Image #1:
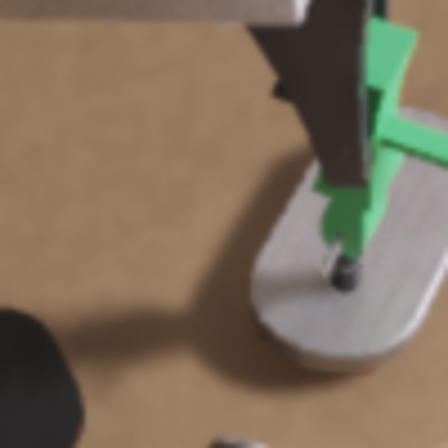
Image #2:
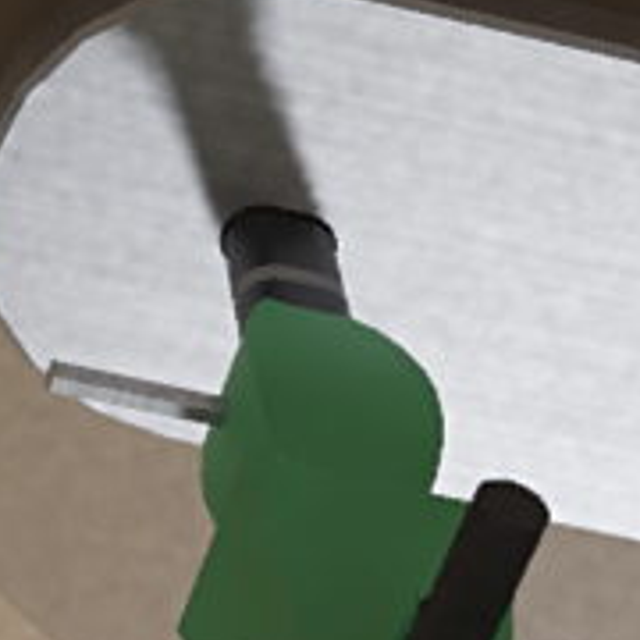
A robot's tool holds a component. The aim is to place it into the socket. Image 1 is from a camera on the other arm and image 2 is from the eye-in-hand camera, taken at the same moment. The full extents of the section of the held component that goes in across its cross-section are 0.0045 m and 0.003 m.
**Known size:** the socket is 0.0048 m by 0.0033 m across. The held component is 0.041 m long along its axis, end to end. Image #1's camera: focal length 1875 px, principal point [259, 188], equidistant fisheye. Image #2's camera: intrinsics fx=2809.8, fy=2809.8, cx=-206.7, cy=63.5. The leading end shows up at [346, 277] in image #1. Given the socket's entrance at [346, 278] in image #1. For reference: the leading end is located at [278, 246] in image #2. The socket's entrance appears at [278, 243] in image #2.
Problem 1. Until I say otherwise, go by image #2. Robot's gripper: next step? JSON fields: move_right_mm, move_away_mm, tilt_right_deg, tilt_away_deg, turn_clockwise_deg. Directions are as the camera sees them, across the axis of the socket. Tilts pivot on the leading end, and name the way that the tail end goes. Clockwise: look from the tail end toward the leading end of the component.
{"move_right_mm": 0.0, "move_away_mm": 0.0, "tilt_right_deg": 0, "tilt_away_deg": 0, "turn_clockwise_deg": 0}
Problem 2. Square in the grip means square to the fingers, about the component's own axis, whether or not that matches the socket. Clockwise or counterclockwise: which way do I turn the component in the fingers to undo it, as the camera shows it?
counterclockwise
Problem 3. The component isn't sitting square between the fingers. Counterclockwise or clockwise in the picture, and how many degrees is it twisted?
Clockwise, 13°
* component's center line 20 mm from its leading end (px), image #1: [357, 174]
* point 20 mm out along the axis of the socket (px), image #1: [356, 176]
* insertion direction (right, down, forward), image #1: [-0.02, 0.64, 0.77]
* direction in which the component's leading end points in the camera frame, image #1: [-0.03, 0.64, 0.77]
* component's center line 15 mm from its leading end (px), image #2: [326, 478]
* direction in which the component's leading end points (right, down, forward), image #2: [0.04, -0.49, 0.87]
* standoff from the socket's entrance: 0 mm
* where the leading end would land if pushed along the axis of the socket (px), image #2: [277, 244]
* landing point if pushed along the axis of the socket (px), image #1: [346, 278]
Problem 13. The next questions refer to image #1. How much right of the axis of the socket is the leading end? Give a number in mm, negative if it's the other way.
0
